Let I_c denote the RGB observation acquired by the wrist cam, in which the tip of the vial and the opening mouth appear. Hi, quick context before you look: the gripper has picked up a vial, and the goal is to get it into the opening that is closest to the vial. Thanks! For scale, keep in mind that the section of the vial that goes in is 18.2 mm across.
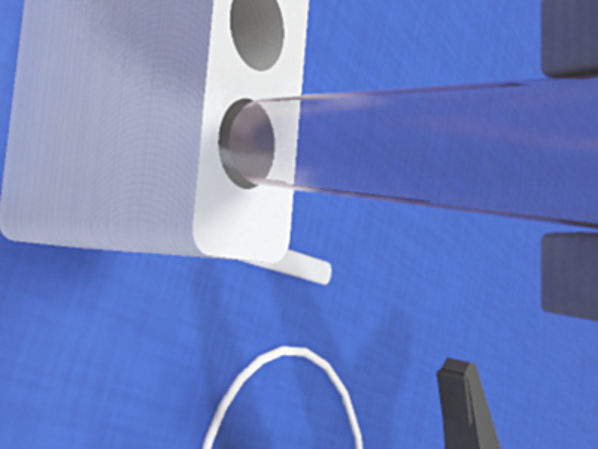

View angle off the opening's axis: 51 degrees
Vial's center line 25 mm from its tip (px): (336, 143)

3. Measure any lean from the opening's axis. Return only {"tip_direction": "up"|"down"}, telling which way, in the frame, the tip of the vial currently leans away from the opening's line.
{"tip_direction": "up"}

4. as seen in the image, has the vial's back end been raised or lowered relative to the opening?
it's been lowered.

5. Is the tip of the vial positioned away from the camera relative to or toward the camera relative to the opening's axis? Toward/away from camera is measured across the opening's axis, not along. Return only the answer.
Toward

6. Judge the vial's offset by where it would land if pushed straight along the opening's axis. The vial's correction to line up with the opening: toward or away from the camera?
Away
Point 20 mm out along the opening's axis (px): (327, 139)
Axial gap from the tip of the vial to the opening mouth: 0.0058 m
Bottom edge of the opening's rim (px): (249, 189)
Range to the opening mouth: 16.8 cm
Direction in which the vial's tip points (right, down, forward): [-0.44, -0.07, 0.89]

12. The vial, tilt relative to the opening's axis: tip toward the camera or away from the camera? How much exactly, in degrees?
Away, 23 degrees

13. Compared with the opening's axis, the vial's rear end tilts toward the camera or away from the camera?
Toward
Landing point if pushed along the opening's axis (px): (244, 142)
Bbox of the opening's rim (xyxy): [218, 98, 275, 189]
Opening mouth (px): (247, 143)
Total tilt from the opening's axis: 23 degrees
